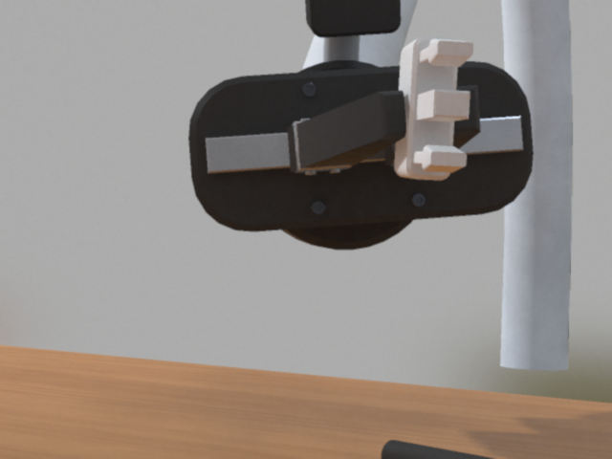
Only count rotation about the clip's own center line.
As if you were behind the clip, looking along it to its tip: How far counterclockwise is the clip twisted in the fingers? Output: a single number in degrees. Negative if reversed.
7.2
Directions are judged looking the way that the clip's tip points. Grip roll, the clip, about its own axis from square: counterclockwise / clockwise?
Counterclockwise
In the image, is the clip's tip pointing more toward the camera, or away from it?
Toward
